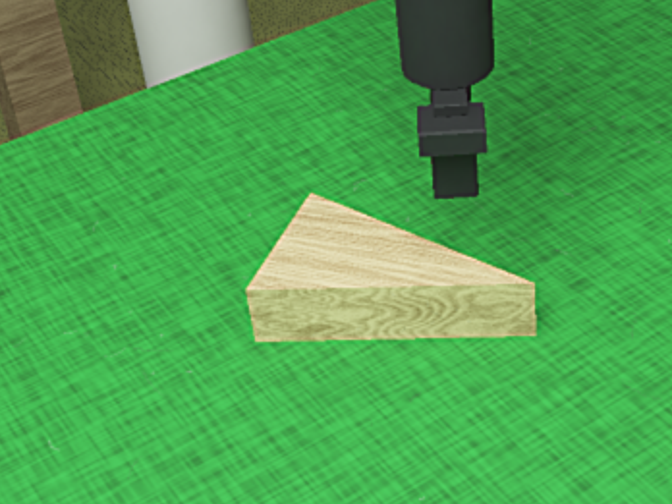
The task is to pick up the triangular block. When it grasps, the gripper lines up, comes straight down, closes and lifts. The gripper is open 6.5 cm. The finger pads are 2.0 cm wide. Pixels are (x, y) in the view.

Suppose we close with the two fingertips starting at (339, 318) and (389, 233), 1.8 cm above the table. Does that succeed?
Yes
